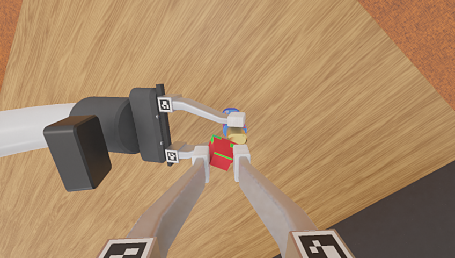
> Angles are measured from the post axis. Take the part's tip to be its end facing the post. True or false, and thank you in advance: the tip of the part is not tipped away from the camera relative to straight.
False
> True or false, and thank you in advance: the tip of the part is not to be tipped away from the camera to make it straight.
True
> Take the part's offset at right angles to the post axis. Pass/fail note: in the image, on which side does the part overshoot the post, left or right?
Left
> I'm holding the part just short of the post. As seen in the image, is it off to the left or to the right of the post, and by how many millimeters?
To the left, 15.4 mm
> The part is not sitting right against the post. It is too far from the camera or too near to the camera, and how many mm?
Too near to the camera, by 2.4 mm.
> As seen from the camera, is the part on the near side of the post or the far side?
near
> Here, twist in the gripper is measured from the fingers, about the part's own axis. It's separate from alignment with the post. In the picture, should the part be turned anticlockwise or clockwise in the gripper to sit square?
anticlockwise
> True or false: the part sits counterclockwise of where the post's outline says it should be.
False.
